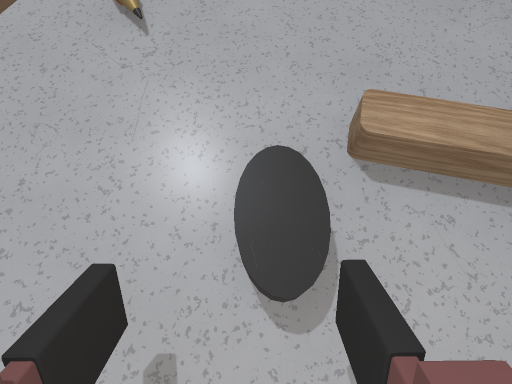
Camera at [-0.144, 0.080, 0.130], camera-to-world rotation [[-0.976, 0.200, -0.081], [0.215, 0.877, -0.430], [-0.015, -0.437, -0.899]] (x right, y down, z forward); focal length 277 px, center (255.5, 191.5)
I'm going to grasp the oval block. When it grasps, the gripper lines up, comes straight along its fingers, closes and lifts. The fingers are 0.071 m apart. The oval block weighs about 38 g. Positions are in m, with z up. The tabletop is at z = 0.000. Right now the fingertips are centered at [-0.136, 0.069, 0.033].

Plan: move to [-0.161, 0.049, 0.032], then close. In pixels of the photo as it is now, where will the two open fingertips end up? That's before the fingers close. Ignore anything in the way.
[190, 224] and [381, 221]

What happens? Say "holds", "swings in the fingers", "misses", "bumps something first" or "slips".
misses
